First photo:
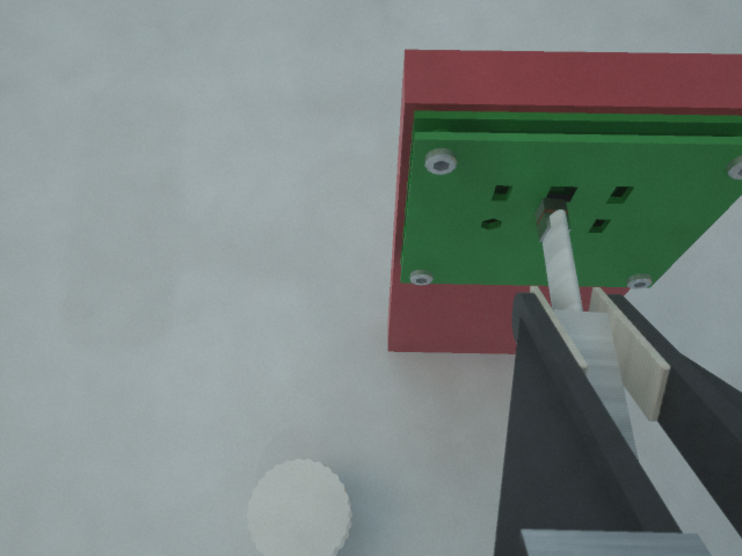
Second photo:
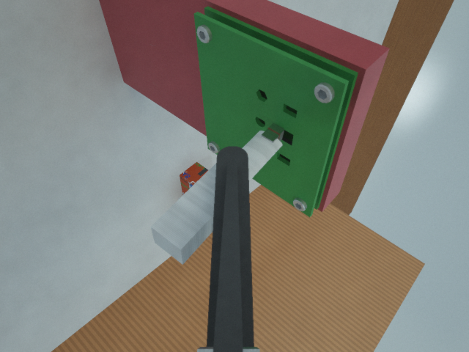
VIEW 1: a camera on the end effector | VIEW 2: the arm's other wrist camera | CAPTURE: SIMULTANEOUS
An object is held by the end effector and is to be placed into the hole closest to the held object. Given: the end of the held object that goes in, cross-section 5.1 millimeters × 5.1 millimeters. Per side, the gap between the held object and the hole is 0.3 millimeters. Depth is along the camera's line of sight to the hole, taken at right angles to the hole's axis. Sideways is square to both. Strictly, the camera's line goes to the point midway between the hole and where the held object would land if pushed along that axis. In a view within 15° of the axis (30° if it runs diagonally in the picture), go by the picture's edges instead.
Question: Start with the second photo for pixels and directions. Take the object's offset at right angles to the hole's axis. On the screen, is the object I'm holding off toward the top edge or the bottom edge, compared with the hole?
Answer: top
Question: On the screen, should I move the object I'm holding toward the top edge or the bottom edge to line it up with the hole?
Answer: bottom
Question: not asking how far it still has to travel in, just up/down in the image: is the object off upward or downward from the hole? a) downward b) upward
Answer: b
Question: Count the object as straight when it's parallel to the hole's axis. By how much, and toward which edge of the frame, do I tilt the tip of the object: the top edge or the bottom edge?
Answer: 4.1° toward the bottom edge
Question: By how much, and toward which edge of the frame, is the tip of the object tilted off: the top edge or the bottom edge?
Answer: 4.1° toward the top edge
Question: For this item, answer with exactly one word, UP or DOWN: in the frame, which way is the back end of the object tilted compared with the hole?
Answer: DOWN
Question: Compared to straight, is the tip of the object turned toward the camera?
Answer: No
